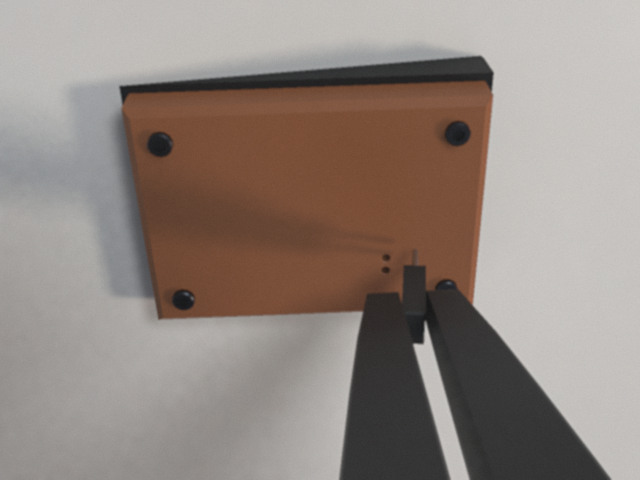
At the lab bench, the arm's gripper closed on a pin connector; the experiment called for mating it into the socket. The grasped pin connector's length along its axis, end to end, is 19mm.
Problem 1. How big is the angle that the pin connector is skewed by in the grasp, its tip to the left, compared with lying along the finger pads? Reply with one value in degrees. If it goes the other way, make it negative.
-9
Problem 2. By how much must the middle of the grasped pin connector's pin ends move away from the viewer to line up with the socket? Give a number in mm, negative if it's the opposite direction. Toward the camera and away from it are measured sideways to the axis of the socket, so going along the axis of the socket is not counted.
2
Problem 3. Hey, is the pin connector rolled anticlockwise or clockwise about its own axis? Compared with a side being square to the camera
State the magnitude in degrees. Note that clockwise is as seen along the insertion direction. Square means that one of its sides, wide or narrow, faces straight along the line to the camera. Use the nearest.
1° clockwise
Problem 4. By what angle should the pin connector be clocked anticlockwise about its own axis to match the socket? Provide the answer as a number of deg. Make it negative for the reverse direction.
0
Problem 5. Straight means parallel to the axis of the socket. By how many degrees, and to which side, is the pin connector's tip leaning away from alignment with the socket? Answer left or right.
8 degrees, right
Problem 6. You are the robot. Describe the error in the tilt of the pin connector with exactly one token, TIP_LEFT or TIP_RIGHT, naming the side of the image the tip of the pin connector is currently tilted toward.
TIP_RIGHT
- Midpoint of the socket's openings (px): [385, 264]
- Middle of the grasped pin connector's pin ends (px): [414, 257]
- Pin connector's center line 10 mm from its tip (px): [413, 292]
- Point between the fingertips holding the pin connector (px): [411, 304]
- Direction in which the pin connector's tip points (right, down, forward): [0.12, -0.53, 0.84]
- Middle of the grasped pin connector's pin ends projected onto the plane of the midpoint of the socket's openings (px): [413, 250]
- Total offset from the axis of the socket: 5 mm
